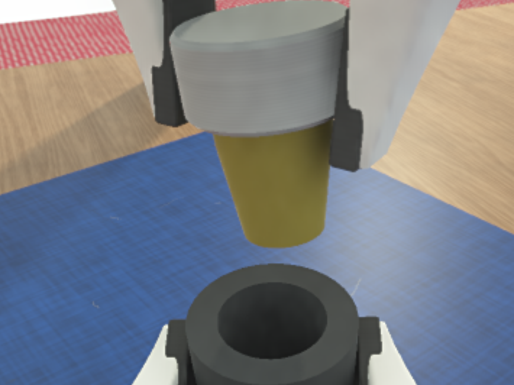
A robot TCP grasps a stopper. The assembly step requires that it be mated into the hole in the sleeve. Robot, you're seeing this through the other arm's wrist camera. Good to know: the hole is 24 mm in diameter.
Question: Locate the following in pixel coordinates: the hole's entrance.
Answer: (272, 318)

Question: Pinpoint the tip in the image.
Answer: (284, 227)

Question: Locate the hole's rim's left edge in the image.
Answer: (216, 320)

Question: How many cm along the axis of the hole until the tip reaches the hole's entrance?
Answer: 1.18 cm

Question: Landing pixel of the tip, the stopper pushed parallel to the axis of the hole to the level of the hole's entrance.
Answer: (285, 269)

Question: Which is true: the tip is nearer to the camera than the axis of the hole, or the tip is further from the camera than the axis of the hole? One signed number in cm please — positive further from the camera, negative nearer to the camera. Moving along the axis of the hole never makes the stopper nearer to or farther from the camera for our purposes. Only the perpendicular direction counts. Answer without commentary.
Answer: 1.63

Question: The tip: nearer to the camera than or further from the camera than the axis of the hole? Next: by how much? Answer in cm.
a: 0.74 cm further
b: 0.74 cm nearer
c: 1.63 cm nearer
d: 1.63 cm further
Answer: d

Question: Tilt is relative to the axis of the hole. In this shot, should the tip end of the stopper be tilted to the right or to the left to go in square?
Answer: It should be tilted to the left.

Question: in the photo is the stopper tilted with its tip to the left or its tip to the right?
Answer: right

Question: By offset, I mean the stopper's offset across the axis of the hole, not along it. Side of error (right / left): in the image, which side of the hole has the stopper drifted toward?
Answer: Right

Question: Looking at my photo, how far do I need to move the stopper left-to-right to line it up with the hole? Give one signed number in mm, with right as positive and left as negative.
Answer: -3.5 mm

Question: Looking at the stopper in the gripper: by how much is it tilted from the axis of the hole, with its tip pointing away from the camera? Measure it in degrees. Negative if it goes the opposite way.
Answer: -7.9
